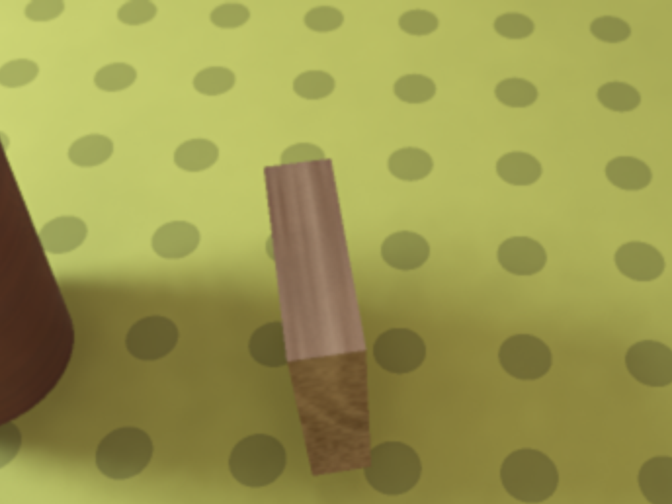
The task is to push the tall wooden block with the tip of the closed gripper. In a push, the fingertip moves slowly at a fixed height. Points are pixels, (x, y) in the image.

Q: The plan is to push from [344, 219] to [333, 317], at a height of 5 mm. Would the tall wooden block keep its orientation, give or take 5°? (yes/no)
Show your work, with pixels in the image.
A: In the image, it goes mostly down.
The center of mass is at [321, 327]. Projected to the push's height, it's at [327, 378].
The push's line passes through the center of mass.
Pushing down, through the center of mass, slides it with almost no turn.
Answer: yes
